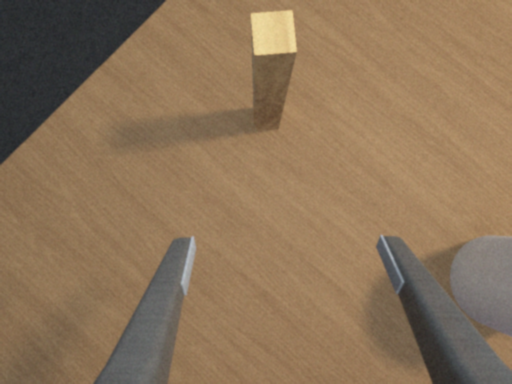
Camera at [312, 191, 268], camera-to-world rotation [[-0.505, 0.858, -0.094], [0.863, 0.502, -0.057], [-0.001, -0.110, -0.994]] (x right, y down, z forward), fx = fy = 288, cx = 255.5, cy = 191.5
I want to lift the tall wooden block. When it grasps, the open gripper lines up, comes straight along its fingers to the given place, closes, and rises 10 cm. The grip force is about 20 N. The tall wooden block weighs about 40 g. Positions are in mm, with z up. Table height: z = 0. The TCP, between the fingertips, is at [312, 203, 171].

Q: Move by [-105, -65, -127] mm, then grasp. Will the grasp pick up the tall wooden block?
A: Yes.

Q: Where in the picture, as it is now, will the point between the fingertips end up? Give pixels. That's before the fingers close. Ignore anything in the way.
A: [264, 80]

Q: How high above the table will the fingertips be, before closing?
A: 43 mm

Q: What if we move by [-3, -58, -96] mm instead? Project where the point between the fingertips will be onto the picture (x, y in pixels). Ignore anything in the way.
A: [199, 185]

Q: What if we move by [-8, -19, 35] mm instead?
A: [243, 175]

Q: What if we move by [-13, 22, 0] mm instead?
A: [362, 240]

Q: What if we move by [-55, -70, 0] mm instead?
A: [193, 11]

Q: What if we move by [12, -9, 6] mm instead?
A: [245, 262]

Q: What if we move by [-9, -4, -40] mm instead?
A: [280, 214]

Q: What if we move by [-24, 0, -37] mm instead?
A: [303, 192]
